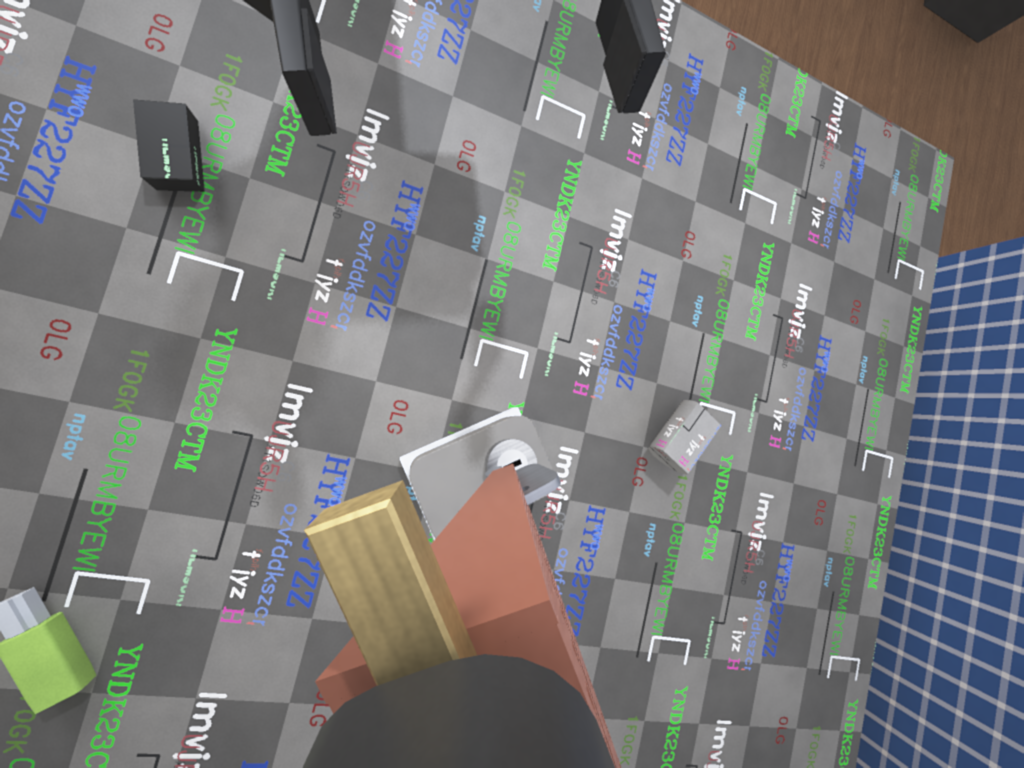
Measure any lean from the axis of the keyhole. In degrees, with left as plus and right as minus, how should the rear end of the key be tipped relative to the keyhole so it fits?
+7°
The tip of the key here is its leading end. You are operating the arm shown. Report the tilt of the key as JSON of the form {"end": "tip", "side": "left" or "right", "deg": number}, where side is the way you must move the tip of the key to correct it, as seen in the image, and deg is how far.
{"end": "tip", "side": "right", "deg": 7}
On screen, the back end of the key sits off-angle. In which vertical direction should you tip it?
Up
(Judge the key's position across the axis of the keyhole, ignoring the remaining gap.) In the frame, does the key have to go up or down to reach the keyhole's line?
It has to go up in the frame.
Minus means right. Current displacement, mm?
11 mm
